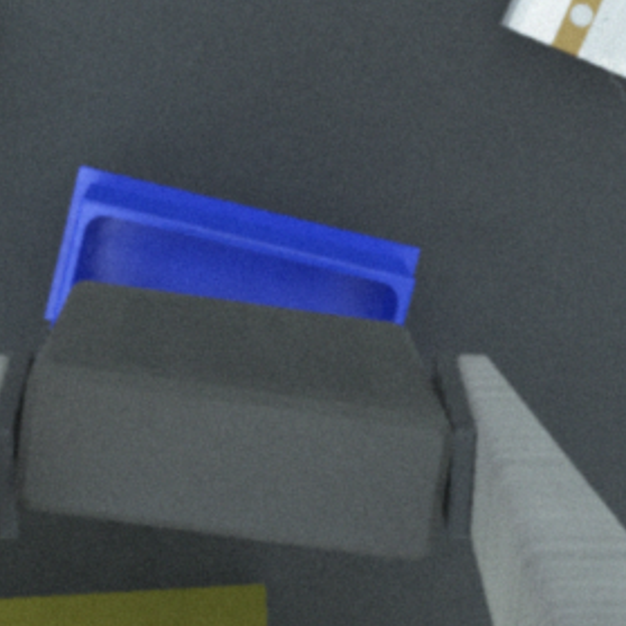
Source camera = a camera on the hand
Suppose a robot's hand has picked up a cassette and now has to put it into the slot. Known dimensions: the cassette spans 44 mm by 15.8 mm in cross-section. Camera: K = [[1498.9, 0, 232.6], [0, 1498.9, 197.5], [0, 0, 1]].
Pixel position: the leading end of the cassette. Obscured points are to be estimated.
[233, 358]
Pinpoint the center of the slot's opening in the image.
[231, 306]
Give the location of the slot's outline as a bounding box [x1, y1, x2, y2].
[60, 210, 403, 401]
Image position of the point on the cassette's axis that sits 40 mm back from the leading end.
[233, 462]
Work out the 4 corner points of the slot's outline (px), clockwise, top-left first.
[88, 210], [403, 287], [372, 401], [60, 326]
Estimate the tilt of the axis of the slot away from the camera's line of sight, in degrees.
13°
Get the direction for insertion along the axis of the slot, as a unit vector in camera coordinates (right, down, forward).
[0.00, -0.16, 0.99]
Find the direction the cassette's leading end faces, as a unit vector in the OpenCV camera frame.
[0.00, -0.16, 0.99]
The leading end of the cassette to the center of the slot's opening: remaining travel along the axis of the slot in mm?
Can't tell exactly when looking along the axis: about 4 to 26 mm. A look from the side would settle it.
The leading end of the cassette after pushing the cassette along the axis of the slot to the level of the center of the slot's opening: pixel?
[232, 326]
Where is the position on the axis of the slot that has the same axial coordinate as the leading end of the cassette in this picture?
[232, 336]
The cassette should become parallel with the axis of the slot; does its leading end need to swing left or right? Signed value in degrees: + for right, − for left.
0
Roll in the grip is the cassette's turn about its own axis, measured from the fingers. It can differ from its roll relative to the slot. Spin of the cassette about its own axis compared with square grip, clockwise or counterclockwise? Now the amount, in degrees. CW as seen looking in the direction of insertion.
clockwise, 8°
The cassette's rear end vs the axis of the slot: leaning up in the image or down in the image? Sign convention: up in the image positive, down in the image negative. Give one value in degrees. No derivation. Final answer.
0
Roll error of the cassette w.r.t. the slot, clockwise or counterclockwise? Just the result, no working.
counterclockwise
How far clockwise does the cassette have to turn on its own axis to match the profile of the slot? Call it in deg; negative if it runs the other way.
6
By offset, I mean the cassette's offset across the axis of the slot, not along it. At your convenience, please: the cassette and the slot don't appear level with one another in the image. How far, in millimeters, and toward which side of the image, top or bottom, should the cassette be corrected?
Toward the top, 2.9 mm
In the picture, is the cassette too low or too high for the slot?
It's too low in the picture.
